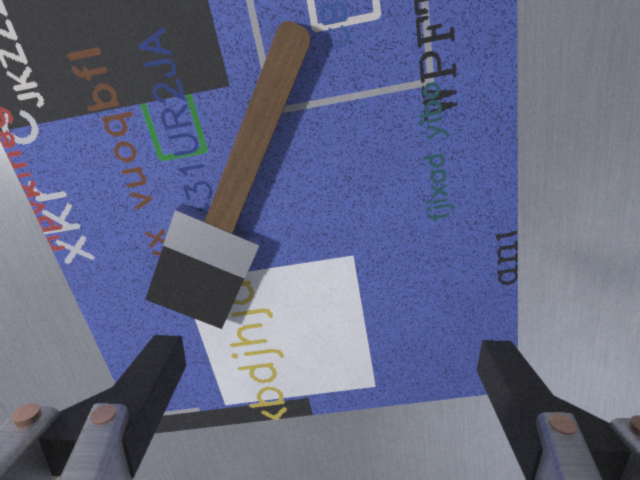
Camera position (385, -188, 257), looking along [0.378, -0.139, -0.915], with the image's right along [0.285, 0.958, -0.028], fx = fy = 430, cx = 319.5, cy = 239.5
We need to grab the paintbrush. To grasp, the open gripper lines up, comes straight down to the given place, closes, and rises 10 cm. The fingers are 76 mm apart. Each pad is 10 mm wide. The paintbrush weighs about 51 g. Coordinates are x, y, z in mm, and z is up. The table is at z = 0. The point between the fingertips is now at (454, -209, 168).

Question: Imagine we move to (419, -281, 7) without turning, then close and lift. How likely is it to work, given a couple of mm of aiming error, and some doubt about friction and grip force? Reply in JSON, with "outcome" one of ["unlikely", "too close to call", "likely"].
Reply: {"outcome": "too close to call"}

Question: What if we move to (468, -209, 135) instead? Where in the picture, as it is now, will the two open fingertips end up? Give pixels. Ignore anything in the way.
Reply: (231, 325) and (455, 328)

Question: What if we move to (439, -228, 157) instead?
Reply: (110, 300) and (386, 303)

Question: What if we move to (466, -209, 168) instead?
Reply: (203, 388) and (485, 393)

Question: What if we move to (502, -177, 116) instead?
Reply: (345, 347) and (536, 350)
